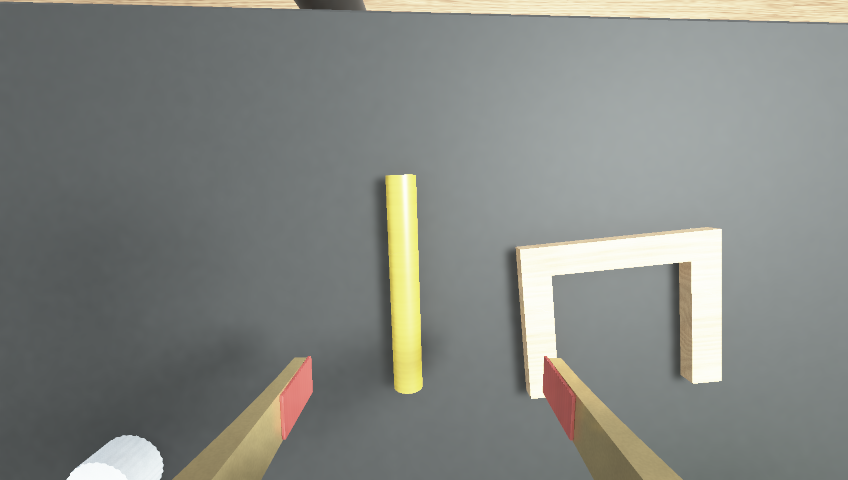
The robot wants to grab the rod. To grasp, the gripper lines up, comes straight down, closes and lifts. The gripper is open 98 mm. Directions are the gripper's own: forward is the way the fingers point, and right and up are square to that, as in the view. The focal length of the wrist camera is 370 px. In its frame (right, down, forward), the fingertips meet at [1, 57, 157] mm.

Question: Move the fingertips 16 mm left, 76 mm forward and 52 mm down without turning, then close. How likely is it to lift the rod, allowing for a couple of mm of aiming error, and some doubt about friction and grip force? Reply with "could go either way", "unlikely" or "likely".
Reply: could go either way

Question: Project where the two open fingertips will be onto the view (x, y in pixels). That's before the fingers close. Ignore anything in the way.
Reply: [326, 391] and [478, 392]

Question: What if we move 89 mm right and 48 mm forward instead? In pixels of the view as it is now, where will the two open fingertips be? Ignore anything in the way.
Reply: [499, 331] and [678, 331]

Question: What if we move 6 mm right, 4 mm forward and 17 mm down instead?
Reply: [330, 405] and [553, 405]

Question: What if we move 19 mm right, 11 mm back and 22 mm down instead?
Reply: [353, 439] and [596, 439]

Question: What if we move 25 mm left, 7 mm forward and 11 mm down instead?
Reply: [261, 389] and [479, 389]

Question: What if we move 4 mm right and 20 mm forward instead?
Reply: [333, 352] and [538, 353]

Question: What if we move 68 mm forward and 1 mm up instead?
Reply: [346, 317] and [508, 317]

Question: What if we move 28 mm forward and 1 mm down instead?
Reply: [329, 347] and [525, 347]

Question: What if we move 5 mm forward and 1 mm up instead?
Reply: [315, 365] and [539, 365]
